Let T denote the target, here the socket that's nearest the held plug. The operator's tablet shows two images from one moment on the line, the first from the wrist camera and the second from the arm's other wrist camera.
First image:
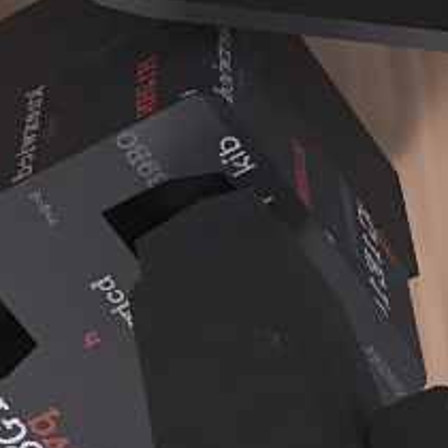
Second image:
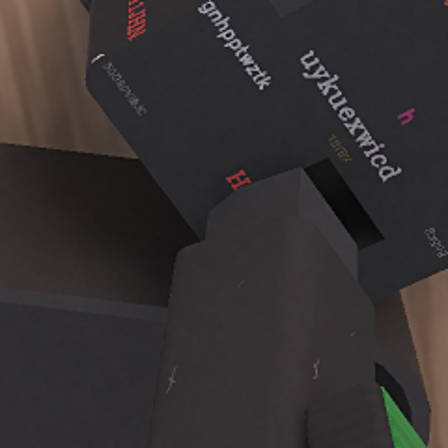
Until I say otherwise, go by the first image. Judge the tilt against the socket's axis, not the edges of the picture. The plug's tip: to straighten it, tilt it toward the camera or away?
Toward, by 6°.
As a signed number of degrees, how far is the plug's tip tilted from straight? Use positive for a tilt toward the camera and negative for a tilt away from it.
-6°
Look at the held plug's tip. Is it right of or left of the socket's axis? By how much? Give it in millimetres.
right, 3.3 mm
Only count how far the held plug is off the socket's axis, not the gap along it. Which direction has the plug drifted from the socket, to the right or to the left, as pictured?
It has drifted to the right.
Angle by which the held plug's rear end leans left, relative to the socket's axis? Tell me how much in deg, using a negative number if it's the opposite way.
-9
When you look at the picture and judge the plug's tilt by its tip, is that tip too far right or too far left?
The tip is too far left.
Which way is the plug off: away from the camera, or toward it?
away
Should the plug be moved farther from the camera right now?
No
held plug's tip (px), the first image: (221, 250)
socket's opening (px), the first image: (190, 230)
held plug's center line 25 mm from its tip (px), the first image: (269, 417)
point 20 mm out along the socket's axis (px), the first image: (191, 374)
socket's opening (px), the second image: (304, 222)
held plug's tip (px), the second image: (278, 221)
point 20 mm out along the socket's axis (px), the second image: (327, 348)
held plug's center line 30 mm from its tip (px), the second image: (262, 444)
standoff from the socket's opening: 1.4 mm
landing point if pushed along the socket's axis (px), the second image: (277, 213)
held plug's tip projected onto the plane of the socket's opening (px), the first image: (221, 240)
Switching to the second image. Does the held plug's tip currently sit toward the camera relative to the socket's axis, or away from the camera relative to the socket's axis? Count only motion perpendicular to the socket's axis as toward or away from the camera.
toward
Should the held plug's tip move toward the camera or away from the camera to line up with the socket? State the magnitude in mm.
away, 1.8 mm
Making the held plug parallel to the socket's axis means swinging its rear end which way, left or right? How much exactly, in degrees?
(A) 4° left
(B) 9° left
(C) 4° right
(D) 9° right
D
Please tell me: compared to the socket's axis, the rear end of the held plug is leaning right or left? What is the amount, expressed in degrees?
left, 9°
